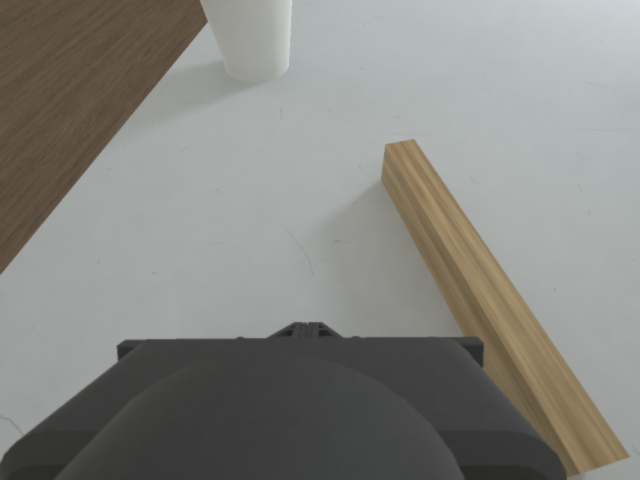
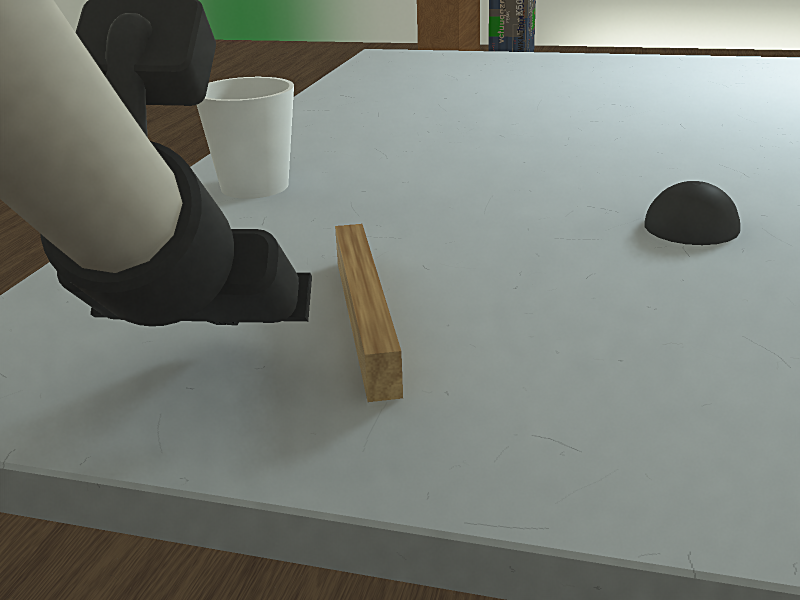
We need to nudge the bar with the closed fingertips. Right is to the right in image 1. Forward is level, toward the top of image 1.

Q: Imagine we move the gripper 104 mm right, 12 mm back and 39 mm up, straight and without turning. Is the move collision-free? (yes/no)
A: yes

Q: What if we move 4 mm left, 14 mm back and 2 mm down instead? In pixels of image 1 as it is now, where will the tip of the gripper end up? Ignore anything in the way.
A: [296, 359]

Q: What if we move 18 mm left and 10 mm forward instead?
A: [267, 305]
